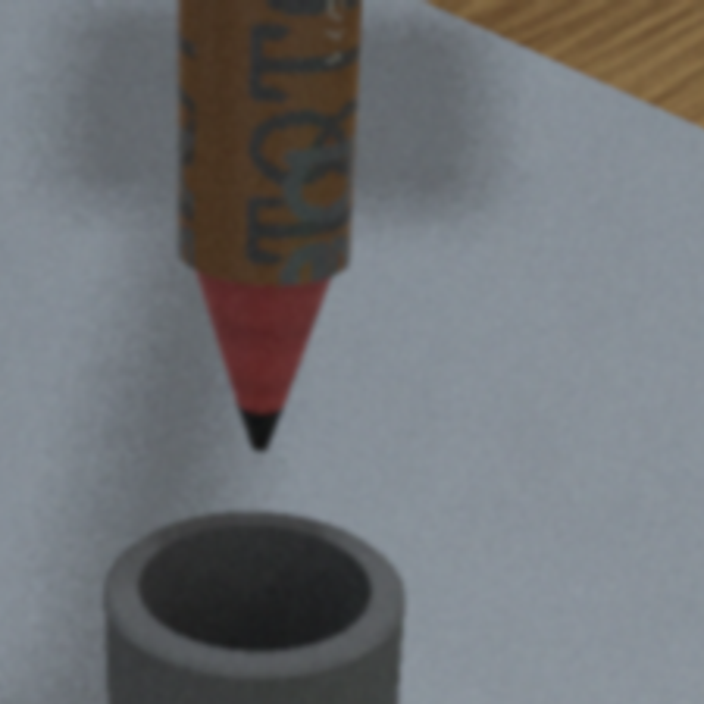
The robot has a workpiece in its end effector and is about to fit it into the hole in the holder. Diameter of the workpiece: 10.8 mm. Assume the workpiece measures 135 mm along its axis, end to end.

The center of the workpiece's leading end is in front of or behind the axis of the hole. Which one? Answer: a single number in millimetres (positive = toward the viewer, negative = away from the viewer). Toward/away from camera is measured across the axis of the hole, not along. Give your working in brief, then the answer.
Leading end at (259, 448), hole at (255, 585)
Gap along the axis ≈ 7.8 mm
Pushed straight in, it lands at (258, 550)
Its miss has a component of 35.4 px away from the viewer
Scale that way ≈ 8.0 px/mm
Offset = 35.4 / 8.0 = 4.4 mm
Final answer: -4.4

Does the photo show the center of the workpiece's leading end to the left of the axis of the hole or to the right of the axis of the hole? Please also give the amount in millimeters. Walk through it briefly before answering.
Leading end at (259, 448), hole at (255, 585)
Gap along the axis ≈ 7.8 mm
Pushed straight in, it lands at (258, 550)
Its miss has a component of 1.9 px to the right
Scale that way ≈ 14.93 px/mm
Offset = 1.9 / 14.93 = 0.1 mm
Final answer: 0.1 mm right

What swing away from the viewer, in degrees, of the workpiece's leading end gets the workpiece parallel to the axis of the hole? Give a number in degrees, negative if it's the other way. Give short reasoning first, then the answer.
Leading end at (259, 448)
20 mm back along its center line: (266, 145)
If it were straight, that would be at (264, 154)
The difference has a component of 10.2 px away from the viewer
At about 6.34 px/mm, that's 10.2 / 6.34 = 1.6 mm
Its rear end leans asin(1.6 / 20) = 5° that way, so its leading end points toward the viewer
Final answer: 5
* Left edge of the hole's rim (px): (138, 582)
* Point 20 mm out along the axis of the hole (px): (259, 307)
